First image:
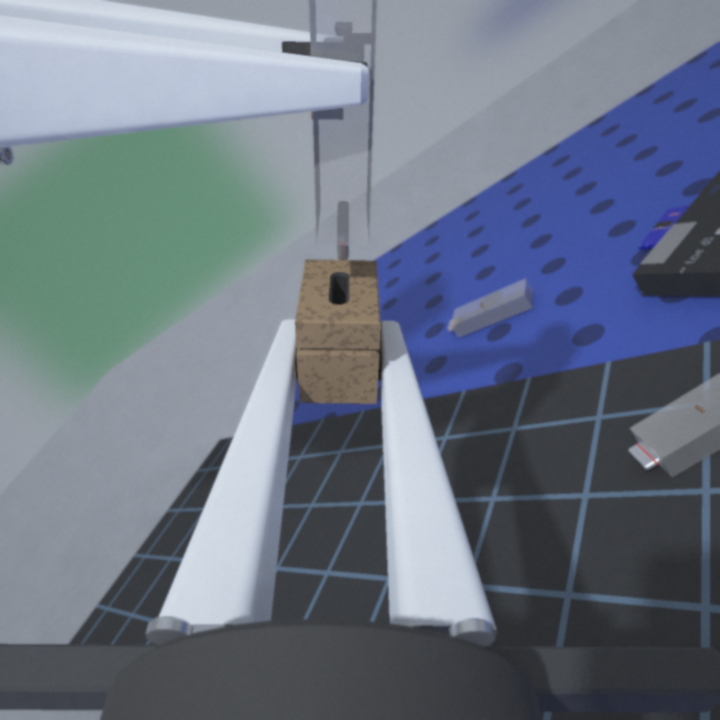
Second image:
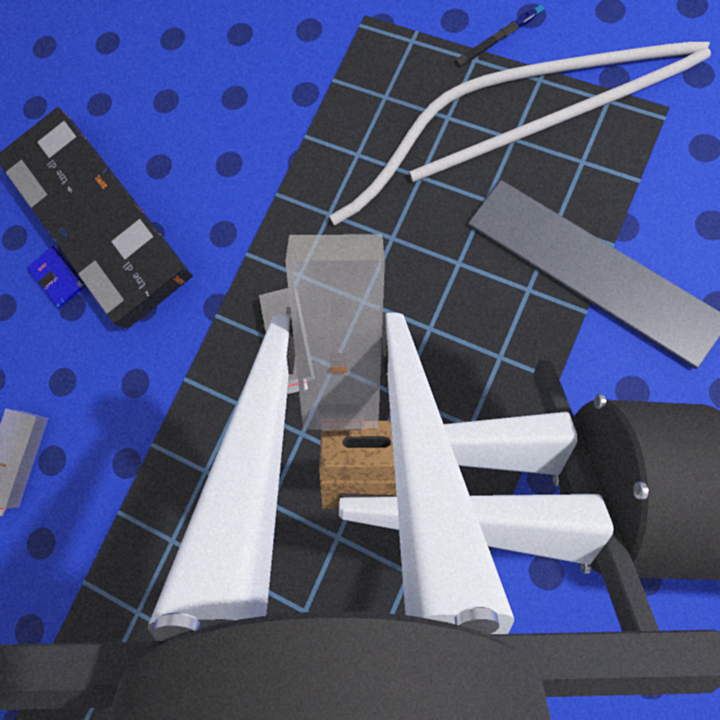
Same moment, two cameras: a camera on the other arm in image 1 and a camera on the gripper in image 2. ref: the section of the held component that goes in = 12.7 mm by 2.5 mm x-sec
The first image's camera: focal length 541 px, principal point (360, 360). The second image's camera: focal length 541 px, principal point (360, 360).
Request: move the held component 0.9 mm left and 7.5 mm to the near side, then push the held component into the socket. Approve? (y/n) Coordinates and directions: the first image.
Yes. It's already straight, so go ahead.

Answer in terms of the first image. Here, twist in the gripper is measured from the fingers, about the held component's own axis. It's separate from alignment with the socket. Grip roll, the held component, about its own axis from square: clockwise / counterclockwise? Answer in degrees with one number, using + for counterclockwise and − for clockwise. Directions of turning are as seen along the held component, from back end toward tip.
0
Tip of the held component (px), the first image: (343, 248)
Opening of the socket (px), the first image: (339, 287)
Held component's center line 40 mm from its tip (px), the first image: (343, 47)
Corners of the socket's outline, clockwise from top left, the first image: (333, 273), (347, 273), (346, 303), (330, 303)
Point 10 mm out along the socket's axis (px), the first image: (339, 246)
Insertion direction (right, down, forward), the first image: [-0.02, 0.79, 0.61]
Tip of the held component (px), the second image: (341, 427)
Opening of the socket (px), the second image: (366, 442)
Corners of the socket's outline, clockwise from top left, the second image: (344, 437), (388, 437), (389, 446), (344, 446)
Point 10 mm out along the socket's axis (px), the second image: (367, 419)
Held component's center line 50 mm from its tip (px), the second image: (336, 286)
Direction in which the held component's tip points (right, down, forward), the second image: [0.00, 0.74, 0.67]
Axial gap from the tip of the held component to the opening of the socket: 5.9 mm
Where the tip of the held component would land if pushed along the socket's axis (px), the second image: (341, 440)
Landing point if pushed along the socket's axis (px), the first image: (343, 271)

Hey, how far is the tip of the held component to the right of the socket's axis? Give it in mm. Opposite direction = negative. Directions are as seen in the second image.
-7.5

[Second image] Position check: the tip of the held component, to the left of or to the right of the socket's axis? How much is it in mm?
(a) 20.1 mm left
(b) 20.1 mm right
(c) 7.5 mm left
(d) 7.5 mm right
c

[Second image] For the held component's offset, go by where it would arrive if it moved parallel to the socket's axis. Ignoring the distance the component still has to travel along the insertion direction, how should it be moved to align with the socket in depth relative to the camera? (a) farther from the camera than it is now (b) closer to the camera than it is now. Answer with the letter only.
b

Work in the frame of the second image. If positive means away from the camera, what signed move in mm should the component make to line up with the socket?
-0.7 mm
